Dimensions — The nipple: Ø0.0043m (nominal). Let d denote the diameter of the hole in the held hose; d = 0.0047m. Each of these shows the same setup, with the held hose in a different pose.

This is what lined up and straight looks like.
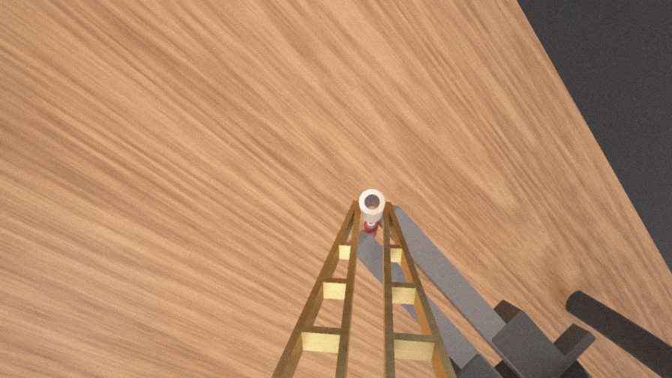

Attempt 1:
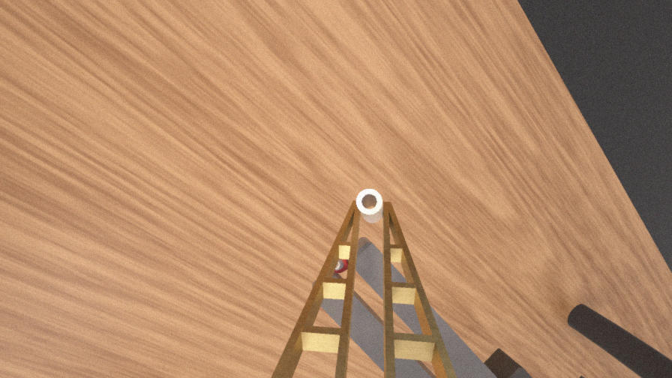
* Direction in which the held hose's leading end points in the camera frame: [0.14, 0.19, 0.97]

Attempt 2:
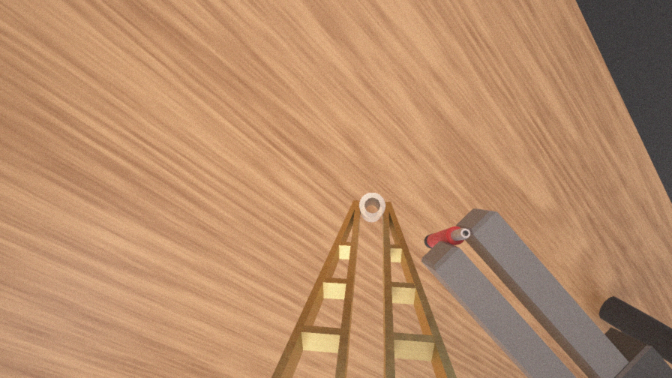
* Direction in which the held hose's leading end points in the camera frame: [0.09, 0.14, 0.99]

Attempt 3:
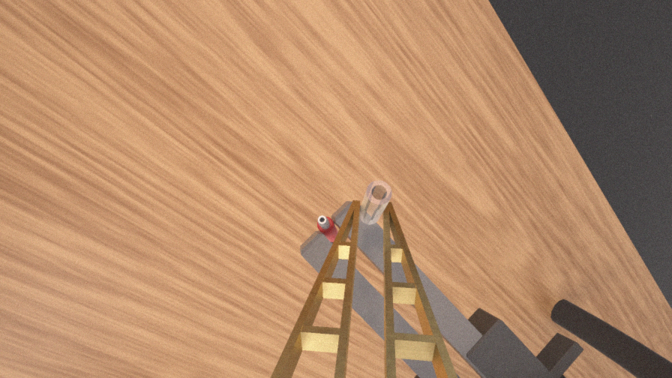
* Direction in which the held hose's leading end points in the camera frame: [-0.03, 0.33, 0.94]

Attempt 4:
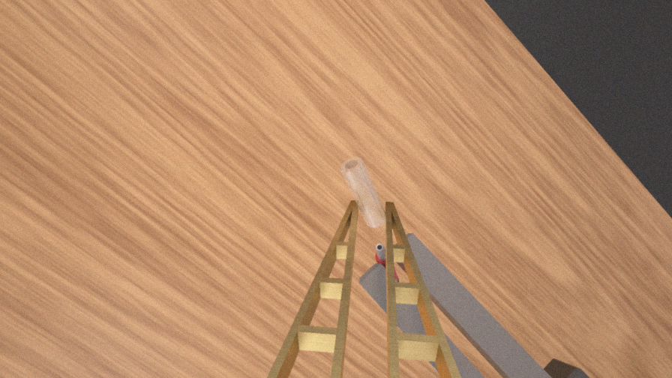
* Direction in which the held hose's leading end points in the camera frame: [0.39, 0.76, 0.53]

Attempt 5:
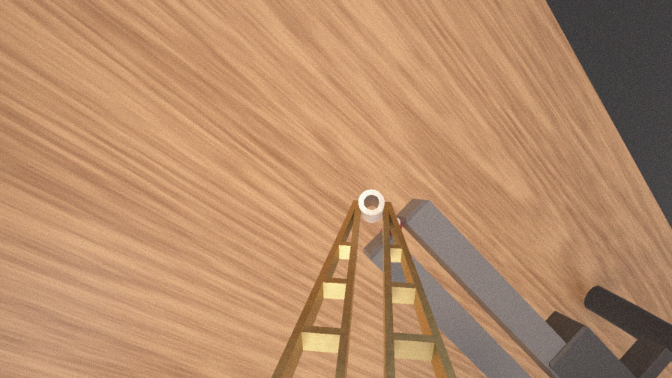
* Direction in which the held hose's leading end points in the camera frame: [0.10, 0.18, 0.98]

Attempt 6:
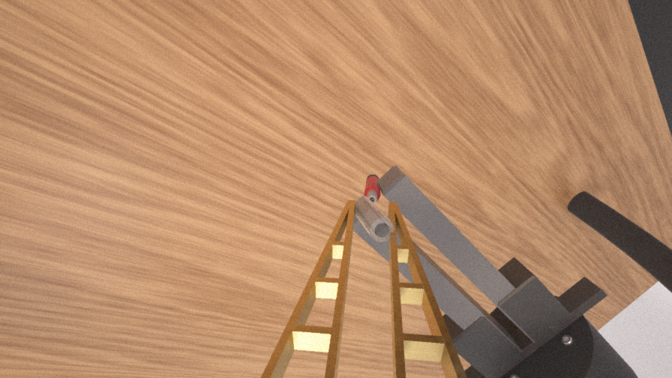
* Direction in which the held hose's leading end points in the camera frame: [-0.18, -0.25, 0.95]
